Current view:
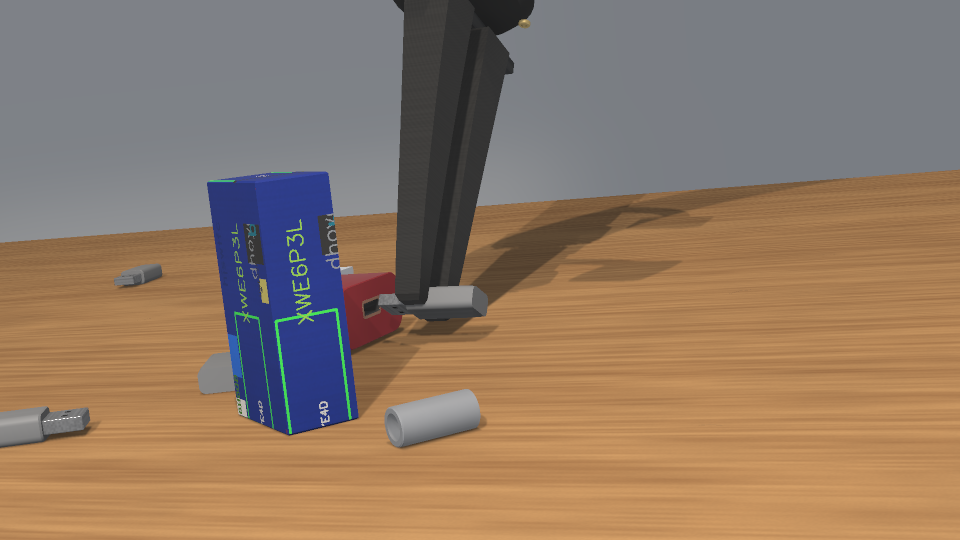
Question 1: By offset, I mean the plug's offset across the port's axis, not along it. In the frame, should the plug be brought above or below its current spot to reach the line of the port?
Below

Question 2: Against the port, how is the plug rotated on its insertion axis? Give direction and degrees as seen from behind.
Clockwise 30°

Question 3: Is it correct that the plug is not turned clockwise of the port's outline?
No

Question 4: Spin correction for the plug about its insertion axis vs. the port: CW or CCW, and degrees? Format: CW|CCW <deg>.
CCW 30

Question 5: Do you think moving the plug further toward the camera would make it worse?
No

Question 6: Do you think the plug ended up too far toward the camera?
No
